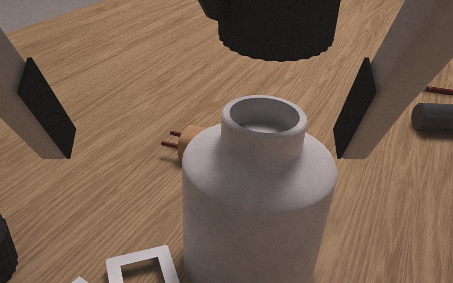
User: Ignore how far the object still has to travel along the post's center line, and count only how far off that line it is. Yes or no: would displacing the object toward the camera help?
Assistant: No
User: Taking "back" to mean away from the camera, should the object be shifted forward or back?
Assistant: back
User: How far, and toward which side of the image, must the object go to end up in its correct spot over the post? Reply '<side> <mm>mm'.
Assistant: left 0.9mm
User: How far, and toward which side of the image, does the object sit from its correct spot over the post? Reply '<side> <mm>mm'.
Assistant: right 0.9mm
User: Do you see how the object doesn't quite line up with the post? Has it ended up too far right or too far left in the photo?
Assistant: It's ended up too far right.
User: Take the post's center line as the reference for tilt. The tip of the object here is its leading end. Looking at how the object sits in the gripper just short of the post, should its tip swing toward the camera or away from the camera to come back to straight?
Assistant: Its tip should swing 6° toward the camera.
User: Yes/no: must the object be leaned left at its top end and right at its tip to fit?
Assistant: no
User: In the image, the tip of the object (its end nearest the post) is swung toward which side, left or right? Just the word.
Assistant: right
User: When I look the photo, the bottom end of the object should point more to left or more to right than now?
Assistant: left
